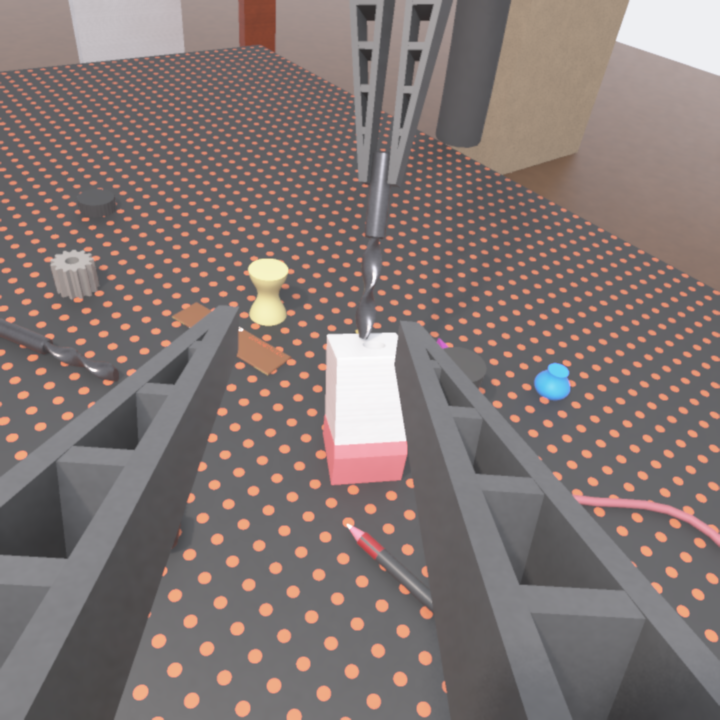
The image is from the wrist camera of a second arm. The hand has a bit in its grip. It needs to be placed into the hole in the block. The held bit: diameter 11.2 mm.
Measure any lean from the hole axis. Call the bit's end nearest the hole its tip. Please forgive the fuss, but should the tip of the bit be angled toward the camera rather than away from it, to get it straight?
No
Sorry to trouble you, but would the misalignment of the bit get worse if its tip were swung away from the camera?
No
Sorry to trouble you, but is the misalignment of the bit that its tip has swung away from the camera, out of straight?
No
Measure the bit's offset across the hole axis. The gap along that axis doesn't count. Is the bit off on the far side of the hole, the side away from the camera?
Yes
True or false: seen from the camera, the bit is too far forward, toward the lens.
False
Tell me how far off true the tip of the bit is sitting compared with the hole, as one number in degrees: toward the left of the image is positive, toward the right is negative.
4°
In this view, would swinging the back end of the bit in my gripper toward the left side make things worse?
No
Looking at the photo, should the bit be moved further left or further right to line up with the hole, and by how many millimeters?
Further right, 6.1 mm
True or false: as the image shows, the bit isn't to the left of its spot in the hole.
False
